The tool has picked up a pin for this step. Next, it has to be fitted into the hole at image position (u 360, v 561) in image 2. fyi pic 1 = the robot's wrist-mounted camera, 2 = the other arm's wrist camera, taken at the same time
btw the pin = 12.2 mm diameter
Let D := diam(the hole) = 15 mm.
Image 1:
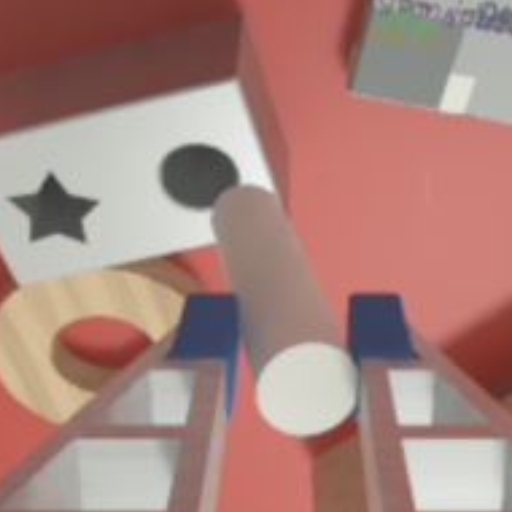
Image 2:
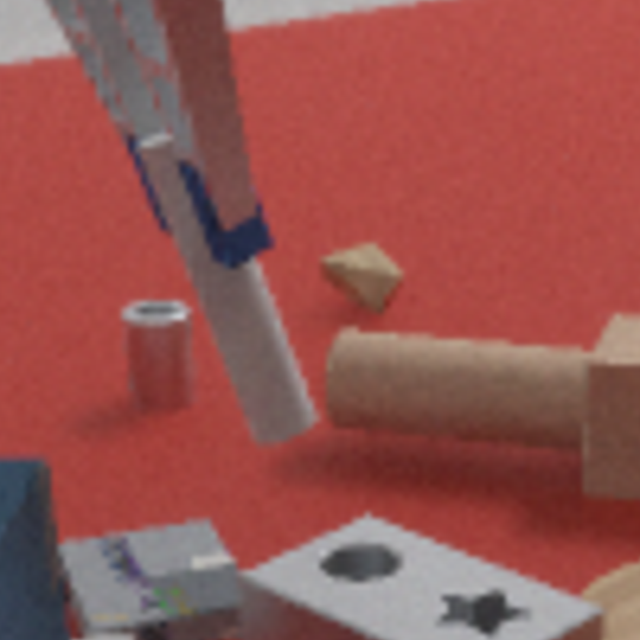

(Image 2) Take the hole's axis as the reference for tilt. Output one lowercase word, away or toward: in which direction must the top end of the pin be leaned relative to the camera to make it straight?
toward
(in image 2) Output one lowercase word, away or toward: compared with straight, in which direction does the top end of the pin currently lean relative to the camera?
away
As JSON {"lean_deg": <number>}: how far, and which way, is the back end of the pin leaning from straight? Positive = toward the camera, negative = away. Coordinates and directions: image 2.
{"lean_deg": -1.8}
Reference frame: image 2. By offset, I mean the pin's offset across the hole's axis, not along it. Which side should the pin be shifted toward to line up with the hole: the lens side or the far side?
the lens side
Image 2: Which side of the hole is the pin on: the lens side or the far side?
the far side
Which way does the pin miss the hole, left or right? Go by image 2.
left
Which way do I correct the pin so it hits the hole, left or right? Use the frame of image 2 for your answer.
right
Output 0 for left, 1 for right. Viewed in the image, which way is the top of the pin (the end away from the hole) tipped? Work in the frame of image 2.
0
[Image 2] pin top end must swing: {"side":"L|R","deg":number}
{"side":"R","deg":17.9}
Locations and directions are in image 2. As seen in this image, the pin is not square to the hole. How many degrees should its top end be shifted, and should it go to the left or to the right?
17.9 degrees, to the right
